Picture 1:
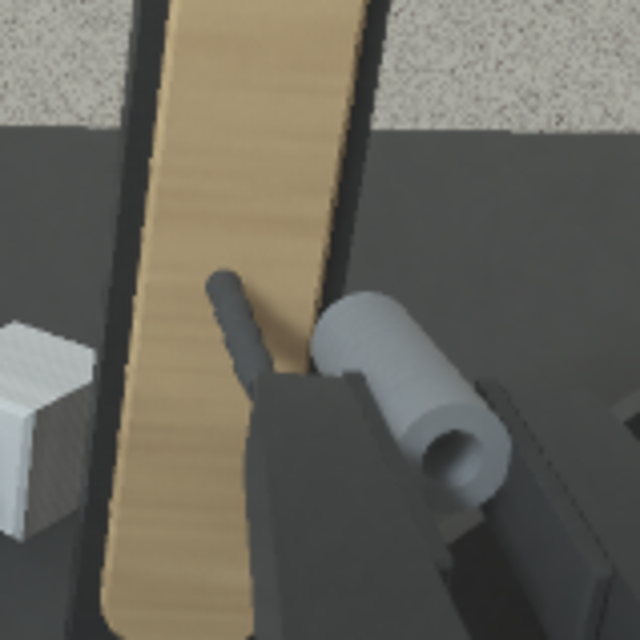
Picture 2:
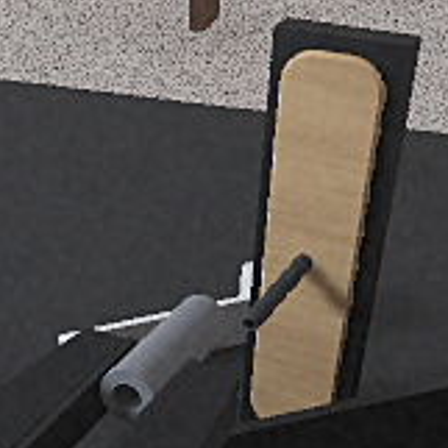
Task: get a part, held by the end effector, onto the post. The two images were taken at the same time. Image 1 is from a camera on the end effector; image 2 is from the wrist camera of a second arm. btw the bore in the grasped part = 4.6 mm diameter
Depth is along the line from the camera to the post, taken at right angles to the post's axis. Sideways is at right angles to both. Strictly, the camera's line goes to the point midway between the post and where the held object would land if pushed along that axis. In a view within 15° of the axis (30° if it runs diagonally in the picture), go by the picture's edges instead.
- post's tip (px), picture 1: [262, 390]
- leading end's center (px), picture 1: [361, 340]
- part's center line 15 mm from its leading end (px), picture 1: [409, 402]
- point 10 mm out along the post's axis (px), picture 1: [279, 433]
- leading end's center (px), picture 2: [203, 318]
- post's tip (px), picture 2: [249, 324]
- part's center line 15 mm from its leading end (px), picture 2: [163, 360]
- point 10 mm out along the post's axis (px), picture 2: [227, 349]
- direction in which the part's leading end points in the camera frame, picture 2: [0.48, -0.46, 0.74]
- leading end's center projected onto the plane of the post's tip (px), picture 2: [267, 251]
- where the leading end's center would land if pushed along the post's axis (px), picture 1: [308, 234]

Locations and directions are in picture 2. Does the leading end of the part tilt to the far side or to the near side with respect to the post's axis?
far side

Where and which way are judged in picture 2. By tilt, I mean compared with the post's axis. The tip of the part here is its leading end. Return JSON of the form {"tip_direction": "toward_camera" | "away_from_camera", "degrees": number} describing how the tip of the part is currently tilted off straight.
{"tip_direction": "away_from_camera", "degrees": 5}

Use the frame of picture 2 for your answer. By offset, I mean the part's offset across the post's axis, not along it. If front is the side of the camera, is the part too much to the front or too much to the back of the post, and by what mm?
Too much to the front, 15 mm.

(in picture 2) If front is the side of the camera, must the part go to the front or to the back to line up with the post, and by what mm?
To the back, 15 mm.

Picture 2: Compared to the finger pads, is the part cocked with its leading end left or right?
left
